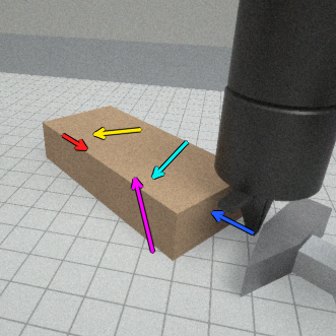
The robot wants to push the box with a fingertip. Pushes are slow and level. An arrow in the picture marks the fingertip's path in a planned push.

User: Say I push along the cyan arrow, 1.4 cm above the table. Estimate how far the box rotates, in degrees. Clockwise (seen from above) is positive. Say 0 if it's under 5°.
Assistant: 23
